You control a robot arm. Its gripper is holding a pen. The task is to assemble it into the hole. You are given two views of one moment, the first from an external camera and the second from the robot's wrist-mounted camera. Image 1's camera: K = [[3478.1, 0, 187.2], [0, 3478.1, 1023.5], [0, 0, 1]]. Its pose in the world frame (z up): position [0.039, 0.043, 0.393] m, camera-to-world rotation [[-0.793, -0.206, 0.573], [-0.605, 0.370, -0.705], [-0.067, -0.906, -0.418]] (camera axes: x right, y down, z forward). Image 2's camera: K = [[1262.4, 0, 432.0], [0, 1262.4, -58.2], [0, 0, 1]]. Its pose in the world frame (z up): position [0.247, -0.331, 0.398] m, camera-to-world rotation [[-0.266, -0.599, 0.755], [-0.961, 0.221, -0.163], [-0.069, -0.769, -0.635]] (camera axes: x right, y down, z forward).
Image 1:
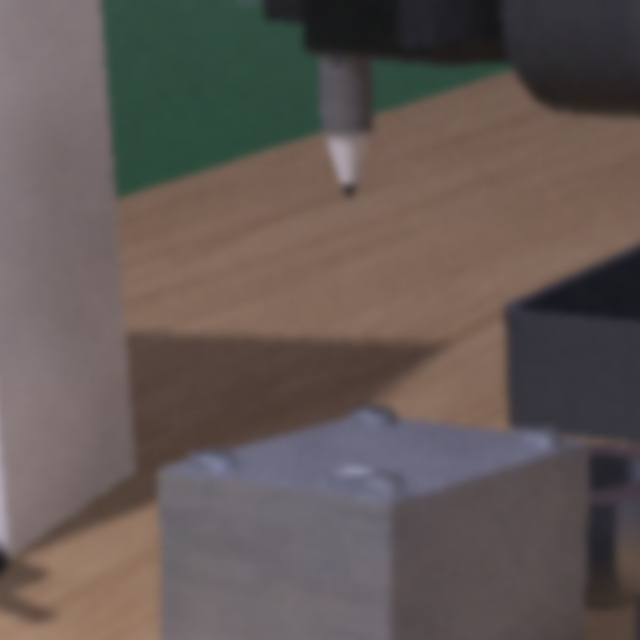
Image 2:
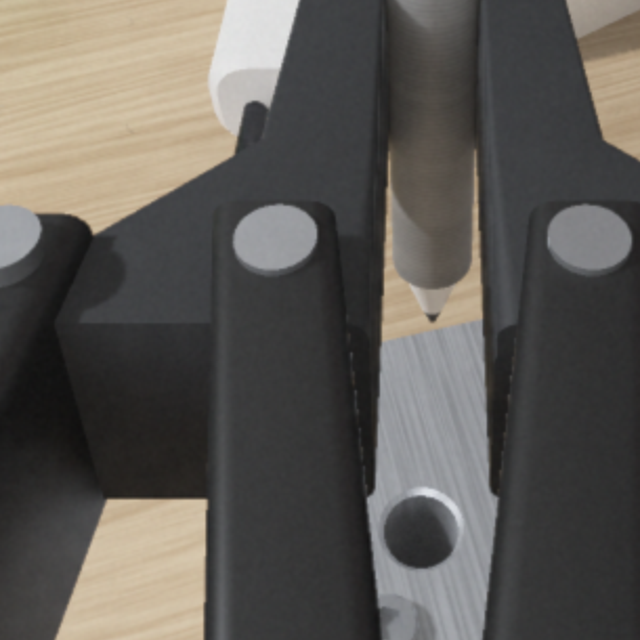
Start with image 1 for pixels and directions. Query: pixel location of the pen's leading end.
[349, 198]

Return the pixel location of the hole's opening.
[348, 475]

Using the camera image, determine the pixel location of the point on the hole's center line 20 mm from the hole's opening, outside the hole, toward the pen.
[349, 330]

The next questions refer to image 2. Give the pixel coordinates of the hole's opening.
[421, 528]

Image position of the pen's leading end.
[432, 319]

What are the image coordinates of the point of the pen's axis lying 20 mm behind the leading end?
[432, 168]

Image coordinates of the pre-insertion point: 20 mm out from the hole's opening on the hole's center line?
[423, 429]

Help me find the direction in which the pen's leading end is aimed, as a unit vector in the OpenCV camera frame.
[0.00, 0.81, 0.59]

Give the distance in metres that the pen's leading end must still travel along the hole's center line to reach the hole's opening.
0.0375 m

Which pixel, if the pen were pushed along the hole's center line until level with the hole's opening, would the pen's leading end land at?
[425, 522]

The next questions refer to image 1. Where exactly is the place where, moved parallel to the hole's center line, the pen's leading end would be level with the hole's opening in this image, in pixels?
[348, 473]

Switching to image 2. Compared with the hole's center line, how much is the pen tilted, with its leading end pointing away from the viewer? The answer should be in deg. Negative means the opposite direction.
-2

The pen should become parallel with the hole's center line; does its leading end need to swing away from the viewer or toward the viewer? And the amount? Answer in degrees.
2° away

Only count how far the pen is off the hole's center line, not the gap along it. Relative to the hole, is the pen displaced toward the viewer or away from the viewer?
Away from the viewer

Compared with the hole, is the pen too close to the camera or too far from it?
Too far

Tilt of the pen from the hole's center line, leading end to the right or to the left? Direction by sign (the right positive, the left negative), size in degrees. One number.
1

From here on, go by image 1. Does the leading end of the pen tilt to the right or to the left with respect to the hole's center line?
Right
